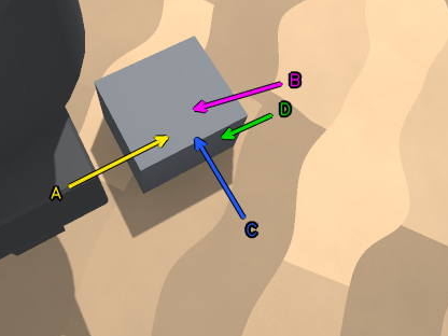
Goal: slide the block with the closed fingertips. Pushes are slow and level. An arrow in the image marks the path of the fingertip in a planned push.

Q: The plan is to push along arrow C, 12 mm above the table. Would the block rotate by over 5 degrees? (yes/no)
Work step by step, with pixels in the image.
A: The push goes from (243, 217) to (196, 139).
In the image, it goes mostly up.
The center of mass is at (168, 116). Projected to the push's height, it's at (168, 121).
The push's line passes right of the center of mass.
Pushing up, right of the center of mass, turns it counterclockwise.
Answer: yes
